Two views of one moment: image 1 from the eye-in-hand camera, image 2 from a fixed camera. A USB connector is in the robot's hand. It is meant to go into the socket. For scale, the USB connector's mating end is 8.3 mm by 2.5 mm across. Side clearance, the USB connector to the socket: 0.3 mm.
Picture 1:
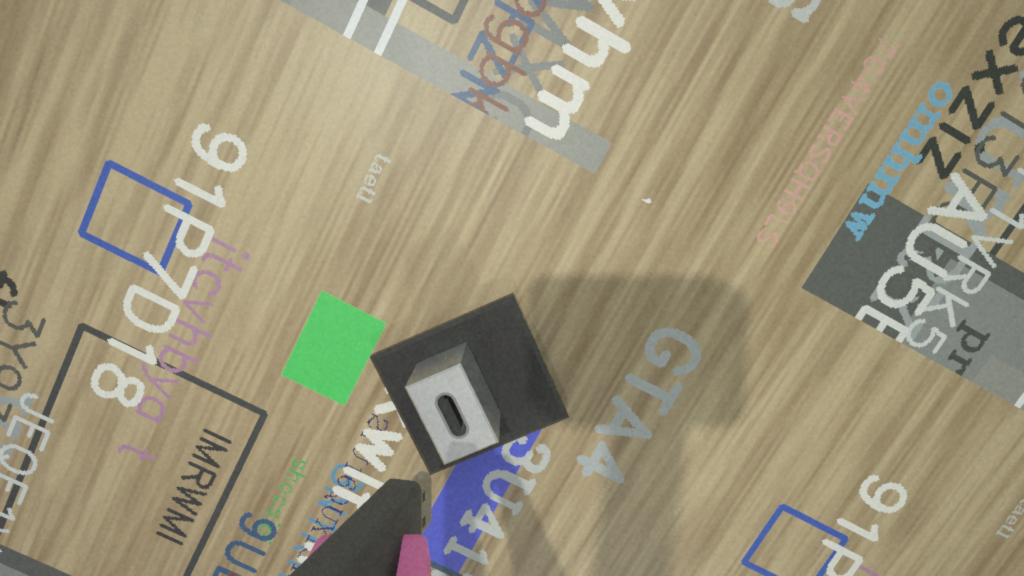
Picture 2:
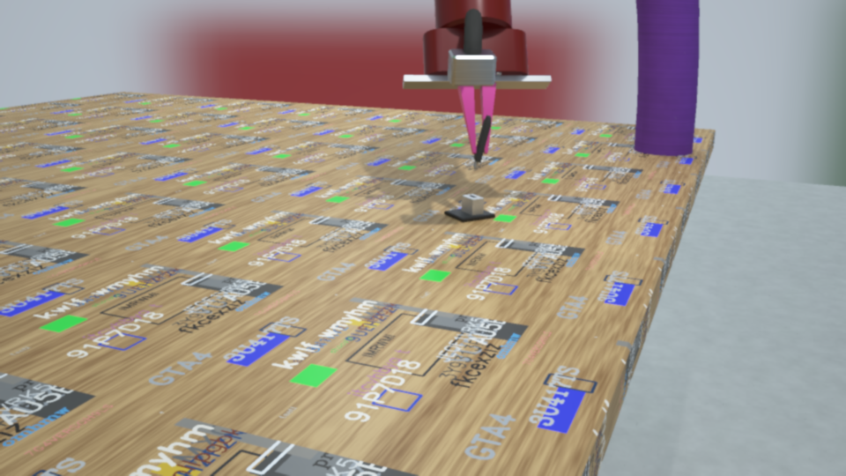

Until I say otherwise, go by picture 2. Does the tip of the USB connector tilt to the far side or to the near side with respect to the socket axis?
far side
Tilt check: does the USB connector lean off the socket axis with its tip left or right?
left
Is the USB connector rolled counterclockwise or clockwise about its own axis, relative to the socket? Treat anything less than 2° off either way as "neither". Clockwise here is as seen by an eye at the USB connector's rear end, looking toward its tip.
clockwise
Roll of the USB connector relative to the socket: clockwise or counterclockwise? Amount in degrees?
24.0° clockwise
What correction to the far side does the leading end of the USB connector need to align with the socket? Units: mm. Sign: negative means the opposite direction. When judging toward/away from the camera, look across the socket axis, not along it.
-1.7
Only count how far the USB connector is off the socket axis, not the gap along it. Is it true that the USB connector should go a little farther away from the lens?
No
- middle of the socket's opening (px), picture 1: (452, 415)
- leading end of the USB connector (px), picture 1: (424, 497)
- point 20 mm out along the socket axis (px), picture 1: (438, 469)
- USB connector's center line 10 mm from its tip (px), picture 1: (395, 532)
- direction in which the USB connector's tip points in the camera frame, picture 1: [0.21, -0.07, 0.97]
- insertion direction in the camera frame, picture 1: [0.00, -0.18, 0.98]
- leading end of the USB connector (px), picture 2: (474, 167)
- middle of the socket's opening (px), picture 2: (472, 196)
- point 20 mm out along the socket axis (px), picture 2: (473, 174)
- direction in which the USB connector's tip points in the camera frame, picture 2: [-0.23, 0.90, 0.36]
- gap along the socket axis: 25.2 mm
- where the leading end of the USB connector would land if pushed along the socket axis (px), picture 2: (474, 196)
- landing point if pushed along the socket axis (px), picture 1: (444, 423)
